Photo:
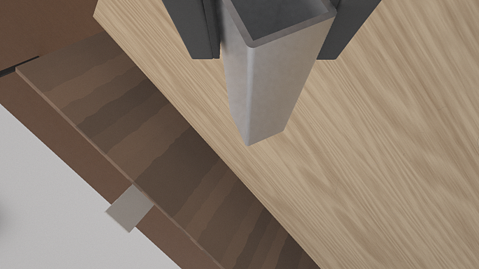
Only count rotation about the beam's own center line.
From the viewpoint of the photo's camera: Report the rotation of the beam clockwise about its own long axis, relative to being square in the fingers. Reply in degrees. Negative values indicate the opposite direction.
-25
